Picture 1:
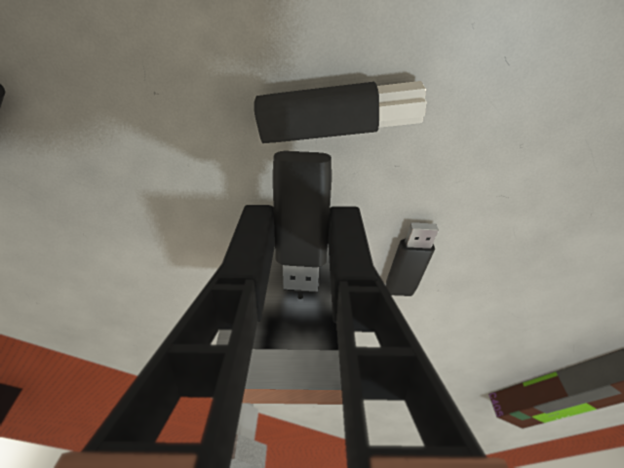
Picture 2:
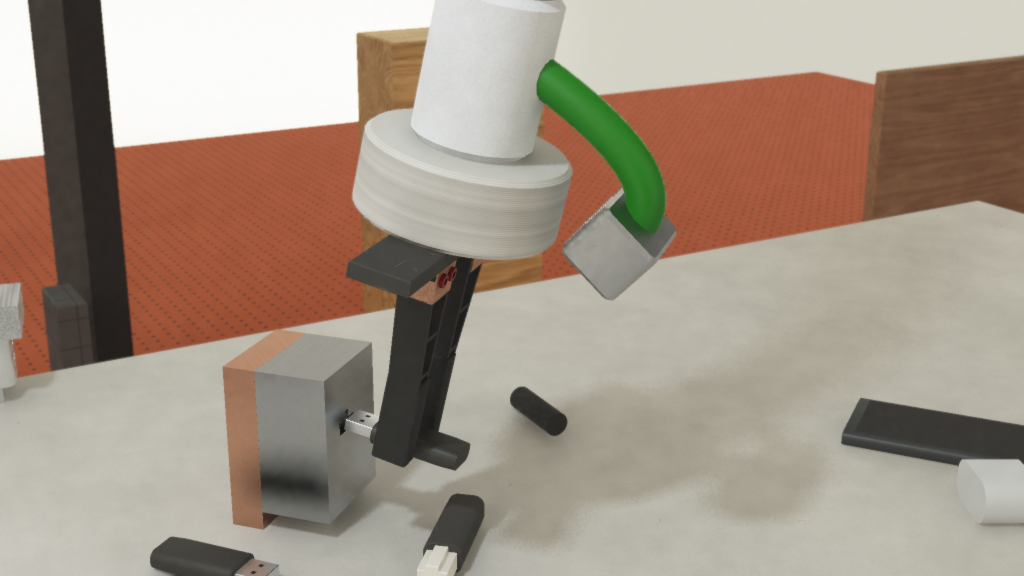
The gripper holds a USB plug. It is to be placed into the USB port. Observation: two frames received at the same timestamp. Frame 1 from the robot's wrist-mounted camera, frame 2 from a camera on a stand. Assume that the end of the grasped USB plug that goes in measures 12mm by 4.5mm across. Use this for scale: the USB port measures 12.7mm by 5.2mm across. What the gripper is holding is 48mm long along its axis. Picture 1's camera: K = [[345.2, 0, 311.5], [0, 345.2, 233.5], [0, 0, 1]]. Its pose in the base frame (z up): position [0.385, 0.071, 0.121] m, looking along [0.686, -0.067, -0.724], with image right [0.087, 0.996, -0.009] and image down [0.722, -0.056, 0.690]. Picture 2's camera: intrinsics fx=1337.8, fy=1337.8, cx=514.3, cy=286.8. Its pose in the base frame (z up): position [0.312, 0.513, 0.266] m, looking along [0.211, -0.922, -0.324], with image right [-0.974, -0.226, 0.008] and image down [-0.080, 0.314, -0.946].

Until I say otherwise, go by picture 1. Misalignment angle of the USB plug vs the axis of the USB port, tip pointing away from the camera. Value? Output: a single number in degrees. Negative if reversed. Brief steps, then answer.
If it were straight, the USB plug would be seen about 38° from end-on
It's seen about 48° from end-on
Its rear end leans 48 - 38 = 10° farther from the camera, so its tip points closer to the camera
Answer: -10
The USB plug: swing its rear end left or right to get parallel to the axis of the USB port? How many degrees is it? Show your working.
Tip at (301, 286)
30 mm back along its center line: (301, 212)
If it were straight, that would be at (300, 222)
The difference has a component of 2.0 px right
At about 3.35 px/mm, that's 2.0 / 3.35 = 0.6 mm
Its rear end leans asin(0.6 / 30) = 1° that way, so its tip points left
Answer: Left, 1°
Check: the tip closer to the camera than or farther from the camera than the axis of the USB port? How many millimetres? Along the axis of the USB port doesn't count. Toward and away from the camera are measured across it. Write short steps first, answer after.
Picture 1: tip at (301, 286), USB port at (300, 284)
Picture 2: tip at (351, 419), USB port at (346, 423)
Let g be the gap along the axis, d the offset away from picture 1's camera, and s the offset to the right in picture 1
s ≈ 0.0 mm
In picture 1 it looks -0.6 mm out along the axis: 0.62 g + 0.79 d = -0.6
In picture 2 it looks 1.4 mm out along the axis: 0.91 g + 0.2 d - 0.35 s = 1.4
Solving: g = 2.1 mm, d = -2.4 mm
Answer: Closer, 2.4 mm
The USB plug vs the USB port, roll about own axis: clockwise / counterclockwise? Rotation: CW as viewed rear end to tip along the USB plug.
Clockwise
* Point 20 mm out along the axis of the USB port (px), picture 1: (300, 246)
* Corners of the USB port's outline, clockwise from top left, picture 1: (283, 278), (318, 279), (318, 290), (282, 290)
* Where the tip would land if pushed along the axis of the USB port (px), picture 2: (346, 418)
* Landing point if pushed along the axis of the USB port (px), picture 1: (301, 289)
